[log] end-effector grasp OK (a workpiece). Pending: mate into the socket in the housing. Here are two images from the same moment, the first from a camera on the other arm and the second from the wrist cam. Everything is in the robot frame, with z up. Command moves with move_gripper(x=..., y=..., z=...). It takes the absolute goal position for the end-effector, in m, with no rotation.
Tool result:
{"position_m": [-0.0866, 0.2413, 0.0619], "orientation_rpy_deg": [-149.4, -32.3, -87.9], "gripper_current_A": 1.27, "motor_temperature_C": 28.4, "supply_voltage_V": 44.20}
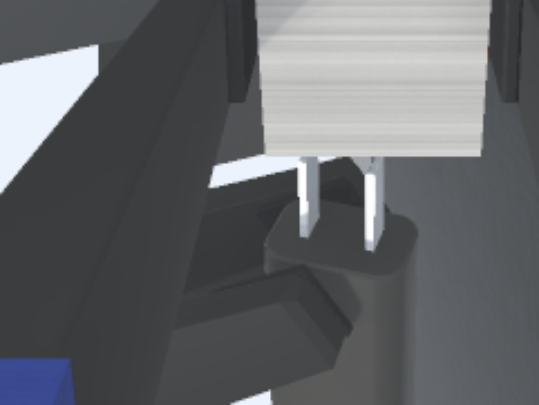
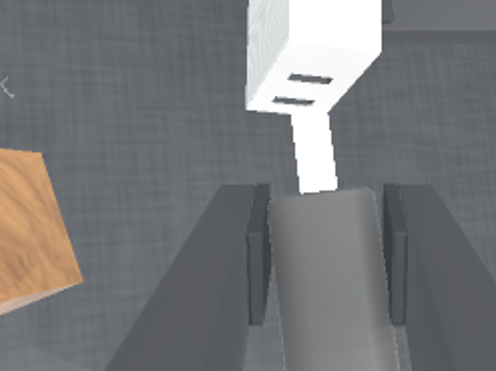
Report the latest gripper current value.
1.27 A
